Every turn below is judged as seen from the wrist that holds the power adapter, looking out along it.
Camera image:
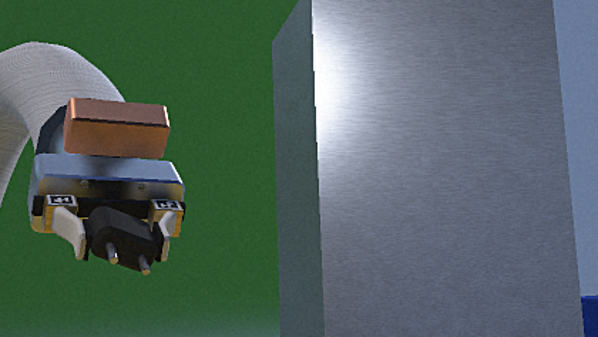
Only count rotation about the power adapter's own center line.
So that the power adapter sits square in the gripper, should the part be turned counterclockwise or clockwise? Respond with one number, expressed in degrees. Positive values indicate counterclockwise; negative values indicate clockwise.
-20

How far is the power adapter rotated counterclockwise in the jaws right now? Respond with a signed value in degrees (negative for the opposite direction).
20
